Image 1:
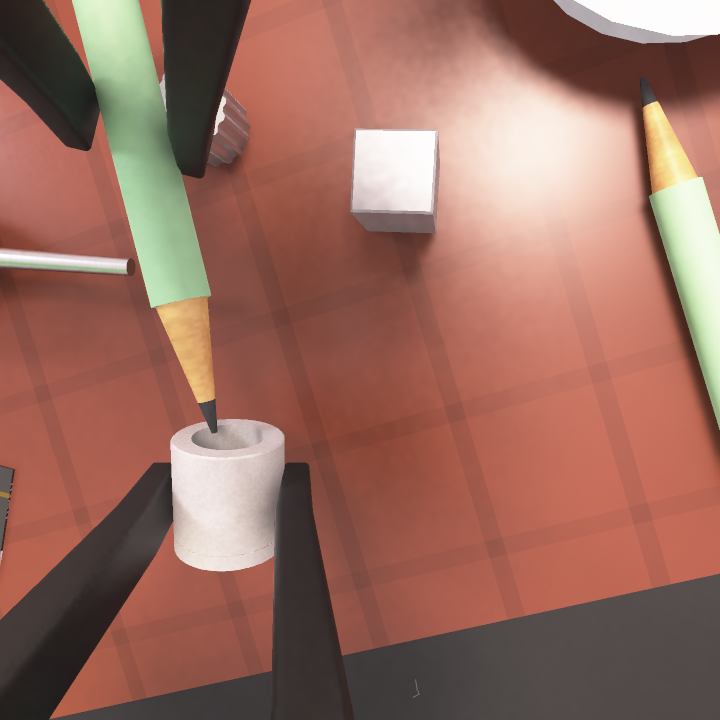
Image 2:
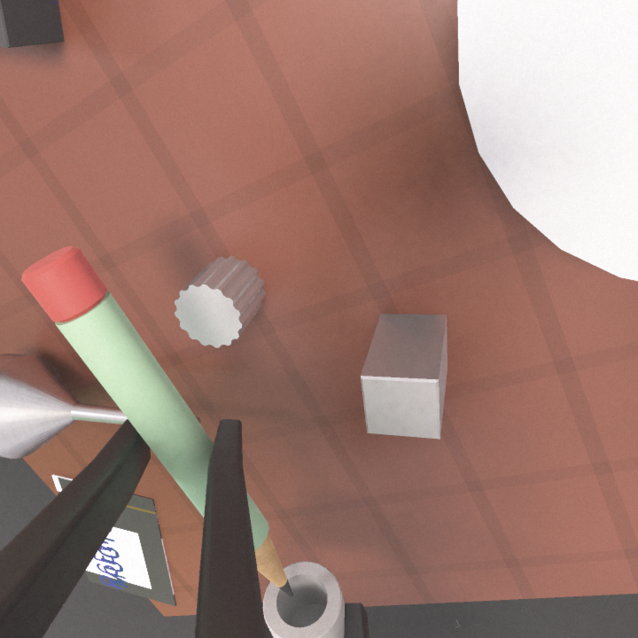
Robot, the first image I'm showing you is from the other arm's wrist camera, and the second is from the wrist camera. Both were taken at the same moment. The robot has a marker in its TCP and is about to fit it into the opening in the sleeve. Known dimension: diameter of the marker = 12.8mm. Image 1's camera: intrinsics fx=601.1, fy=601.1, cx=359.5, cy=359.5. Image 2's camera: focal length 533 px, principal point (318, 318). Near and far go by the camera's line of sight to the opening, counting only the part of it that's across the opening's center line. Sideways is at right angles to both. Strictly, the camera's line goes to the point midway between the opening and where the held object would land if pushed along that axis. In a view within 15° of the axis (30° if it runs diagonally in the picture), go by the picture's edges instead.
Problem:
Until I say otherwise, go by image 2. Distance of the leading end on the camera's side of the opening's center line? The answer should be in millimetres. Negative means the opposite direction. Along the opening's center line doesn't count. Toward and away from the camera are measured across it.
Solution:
-2.6
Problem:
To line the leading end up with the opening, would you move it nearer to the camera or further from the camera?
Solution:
Nearer
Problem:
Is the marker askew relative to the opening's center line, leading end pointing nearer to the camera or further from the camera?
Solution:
Nearer
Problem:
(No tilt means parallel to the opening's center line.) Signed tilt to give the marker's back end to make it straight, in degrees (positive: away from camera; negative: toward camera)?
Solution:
-13°
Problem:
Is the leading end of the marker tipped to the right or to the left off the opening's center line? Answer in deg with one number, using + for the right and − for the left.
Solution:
10
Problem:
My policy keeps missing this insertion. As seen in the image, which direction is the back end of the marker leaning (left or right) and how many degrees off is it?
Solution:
Left, 10 degrees
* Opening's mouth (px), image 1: (228, 436)
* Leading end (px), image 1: (214, 432)
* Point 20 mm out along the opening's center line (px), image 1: (227, 347)
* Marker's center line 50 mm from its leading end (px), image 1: (157, 207)
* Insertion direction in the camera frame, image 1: [-0.04, 0.97, 0.23]
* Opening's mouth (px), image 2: (301, 599)
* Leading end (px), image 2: (291, 595)
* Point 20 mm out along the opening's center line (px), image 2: (289, 567)
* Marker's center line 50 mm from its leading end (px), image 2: (213, 487)
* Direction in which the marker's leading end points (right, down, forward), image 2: [0.39, 0.80, 0.45]
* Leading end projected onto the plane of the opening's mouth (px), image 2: (291, 595)
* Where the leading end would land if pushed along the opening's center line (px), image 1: (214, 434)
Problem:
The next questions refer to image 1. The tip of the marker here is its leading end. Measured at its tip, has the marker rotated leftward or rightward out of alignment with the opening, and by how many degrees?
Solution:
Rightward, 13°
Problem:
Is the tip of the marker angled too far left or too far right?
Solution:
Too far right
